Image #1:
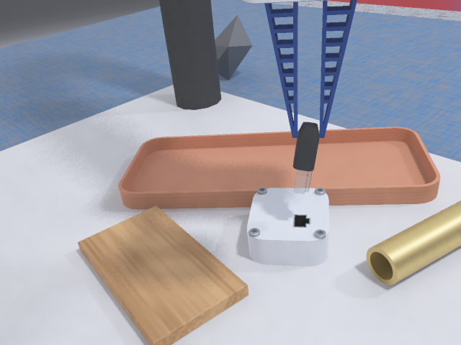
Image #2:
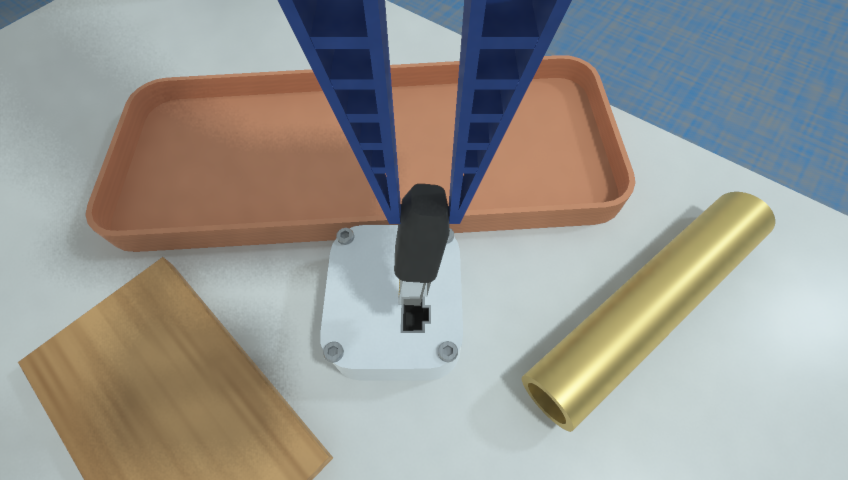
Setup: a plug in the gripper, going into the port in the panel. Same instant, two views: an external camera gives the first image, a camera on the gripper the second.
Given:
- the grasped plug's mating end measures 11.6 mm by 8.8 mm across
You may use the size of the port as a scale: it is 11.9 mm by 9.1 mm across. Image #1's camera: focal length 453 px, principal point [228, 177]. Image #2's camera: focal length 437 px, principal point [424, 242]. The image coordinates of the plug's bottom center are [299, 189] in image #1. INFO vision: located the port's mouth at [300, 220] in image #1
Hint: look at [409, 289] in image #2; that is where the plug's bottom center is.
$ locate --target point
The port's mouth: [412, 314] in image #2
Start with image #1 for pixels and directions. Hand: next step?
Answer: Tilt the plug's back end 10° left and 10° towards the camera, pivoting on its bottom. Then guide it straight in.
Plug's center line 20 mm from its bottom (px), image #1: [304, 158]
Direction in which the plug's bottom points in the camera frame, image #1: [-0.09, 0.92, 0.39]
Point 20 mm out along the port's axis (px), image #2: [409, 293]
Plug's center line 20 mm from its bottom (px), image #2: [417, 250]
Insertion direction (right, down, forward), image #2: [0.02, 0.48, 0.88]
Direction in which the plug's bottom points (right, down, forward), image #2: [-0.14, 0.62, 0.77]
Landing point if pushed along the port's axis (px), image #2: [412, 314]
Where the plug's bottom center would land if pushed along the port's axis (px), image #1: [300, 220]
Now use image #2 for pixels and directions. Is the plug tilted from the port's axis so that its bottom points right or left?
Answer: Left
